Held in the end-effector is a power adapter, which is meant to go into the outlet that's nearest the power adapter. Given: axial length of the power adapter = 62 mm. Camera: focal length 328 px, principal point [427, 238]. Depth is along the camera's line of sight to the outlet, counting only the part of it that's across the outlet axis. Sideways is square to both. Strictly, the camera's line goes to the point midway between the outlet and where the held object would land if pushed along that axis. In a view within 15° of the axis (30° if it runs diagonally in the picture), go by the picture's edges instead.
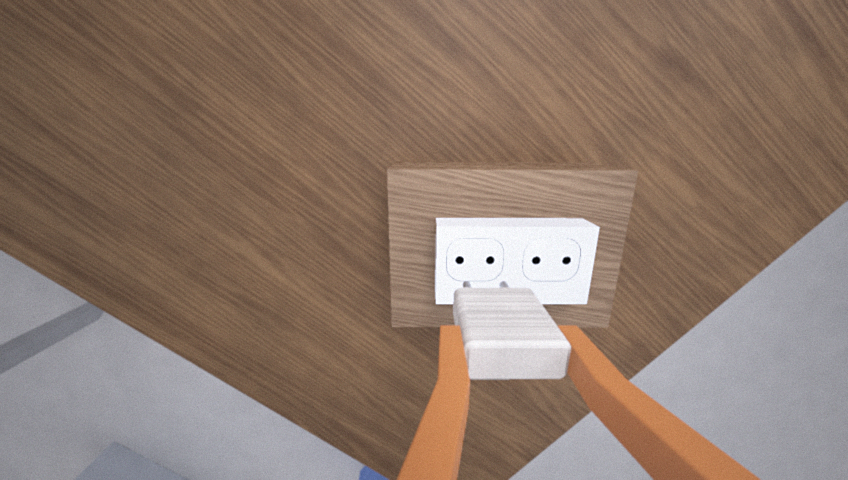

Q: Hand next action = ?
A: It's lined up and straight, so push it straight in.
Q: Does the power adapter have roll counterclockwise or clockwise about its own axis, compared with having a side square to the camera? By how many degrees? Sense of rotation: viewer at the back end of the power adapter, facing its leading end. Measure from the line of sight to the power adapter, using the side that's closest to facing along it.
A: 24° clockwise
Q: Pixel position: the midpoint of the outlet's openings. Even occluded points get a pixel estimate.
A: [474, 260]
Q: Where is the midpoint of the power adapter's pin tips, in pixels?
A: [484, 284]
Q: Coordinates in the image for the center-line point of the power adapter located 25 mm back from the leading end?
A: [494, 308]
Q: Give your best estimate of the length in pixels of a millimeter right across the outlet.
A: 1.6
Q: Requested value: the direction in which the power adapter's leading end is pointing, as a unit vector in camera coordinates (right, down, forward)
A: [-0.01, -0.30, 0.96]
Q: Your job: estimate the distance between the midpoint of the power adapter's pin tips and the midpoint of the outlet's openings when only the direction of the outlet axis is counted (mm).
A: 36
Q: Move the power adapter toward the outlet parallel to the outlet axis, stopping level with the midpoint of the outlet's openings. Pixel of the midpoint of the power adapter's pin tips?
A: [474, 259]
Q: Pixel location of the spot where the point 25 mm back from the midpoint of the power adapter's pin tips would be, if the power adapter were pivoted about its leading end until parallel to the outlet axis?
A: [494, 308]
